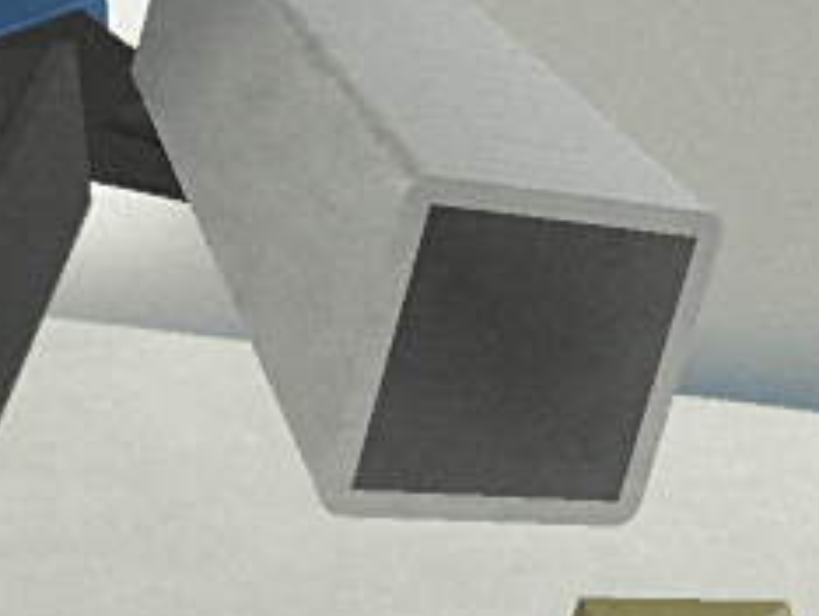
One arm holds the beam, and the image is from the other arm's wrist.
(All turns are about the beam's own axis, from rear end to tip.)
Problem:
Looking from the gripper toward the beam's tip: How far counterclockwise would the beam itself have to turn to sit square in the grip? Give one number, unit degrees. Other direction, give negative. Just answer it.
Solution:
-18
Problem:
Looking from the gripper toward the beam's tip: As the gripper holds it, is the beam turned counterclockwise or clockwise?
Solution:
Counterclockwise
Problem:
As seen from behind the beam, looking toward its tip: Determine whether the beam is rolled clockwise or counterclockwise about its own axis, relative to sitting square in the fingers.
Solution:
Counterclockwise
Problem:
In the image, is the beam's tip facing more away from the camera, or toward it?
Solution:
Toward
